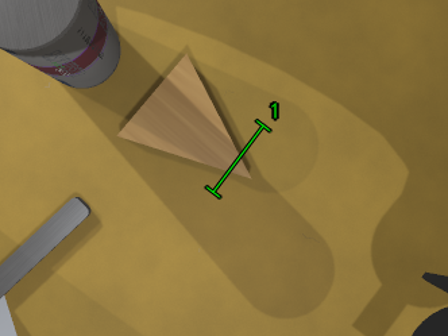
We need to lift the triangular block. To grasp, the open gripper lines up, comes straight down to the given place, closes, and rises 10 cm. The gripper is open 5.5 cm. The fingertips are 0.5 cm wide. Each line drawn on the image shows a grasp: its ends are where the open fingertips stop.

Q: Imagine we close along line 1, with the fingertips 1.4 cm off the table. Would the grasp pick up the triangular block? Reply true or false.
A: true
